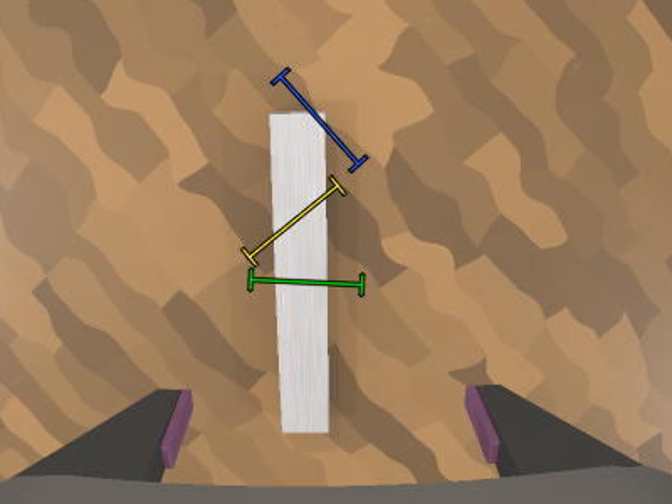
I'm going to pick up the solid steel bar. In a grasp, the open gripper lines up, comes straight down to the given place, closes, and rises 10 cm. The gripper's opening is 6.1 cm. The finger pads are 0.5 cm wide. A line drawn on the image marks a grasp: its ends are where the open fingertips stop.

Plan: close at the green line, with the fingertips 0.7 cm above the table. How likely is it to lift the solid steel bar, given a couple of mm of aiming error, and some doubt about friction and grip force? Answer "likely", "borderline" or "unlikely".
likely
